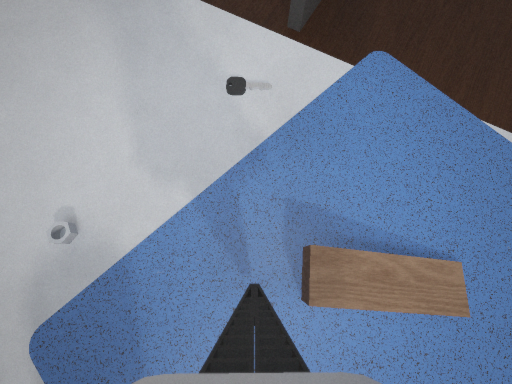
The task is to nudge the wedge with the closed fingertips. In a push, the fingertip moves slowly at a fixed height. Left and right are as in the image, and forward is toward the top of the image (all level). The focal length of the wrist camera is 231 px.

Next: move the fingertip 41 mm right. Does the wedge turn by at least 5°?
No.

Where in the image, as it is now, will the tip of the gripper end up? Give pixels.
(315, 295)
